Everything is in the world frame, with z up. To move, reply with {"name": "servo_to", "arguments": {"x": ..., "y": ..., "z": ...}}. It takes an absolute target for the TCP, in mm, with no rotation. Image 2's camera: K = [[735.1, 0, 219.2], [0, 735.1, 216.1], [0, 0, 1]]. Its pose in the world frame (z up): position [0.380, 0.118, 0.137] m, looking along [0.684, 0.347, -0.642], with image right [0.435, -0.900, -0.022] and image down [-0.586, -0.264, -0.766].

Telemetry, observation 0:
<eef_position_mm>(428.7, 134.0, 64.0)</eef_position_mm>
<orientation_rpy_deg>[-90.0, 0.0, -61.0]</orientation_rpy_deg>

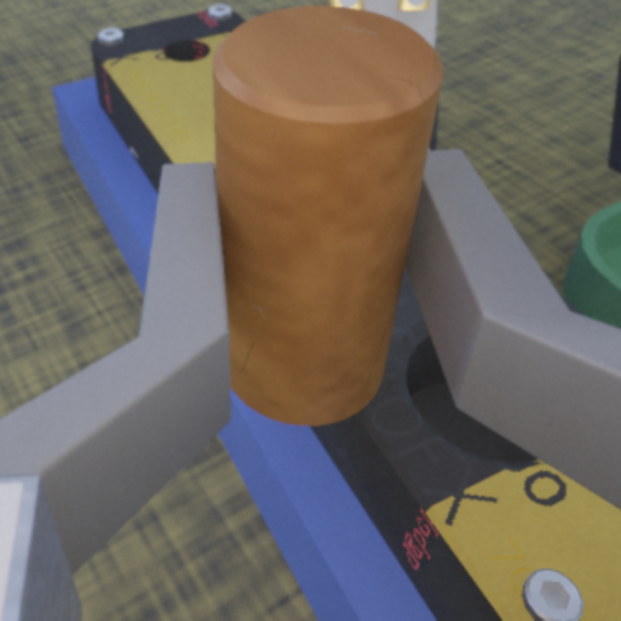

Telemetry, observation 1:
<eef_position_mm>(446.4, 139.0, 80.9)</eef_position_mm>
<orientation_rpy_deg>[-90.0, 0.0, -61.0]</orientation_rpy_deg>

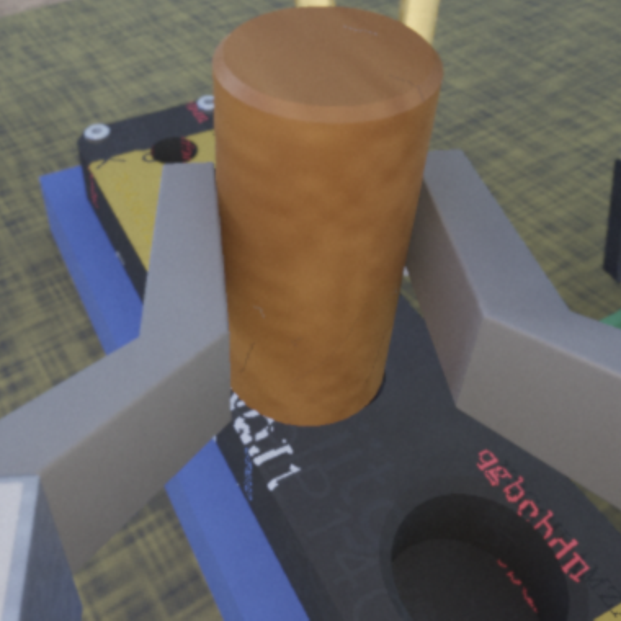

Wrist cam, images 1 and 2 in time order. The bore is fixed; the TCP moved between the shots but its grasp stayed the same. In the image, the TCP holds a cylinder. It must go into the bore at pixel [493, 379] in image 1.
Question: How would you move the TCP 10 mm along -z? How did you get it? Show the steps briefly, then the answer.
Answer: Now at (446.4, 139.0, 80.9)
Move by (0.0, 0.0, -10.0)
x: 446.4 + 0.0 = 446.4
y: 139.0 + 0.0 = 139.0
z: 80.9 - 10.0 = 70.9
=> {"name": "servo_to", "arguments": {"x": 446.4, "y": 139.0, "z": 70.9}}
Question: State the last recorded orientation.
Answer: [-90.0, 0.0, -61.0]
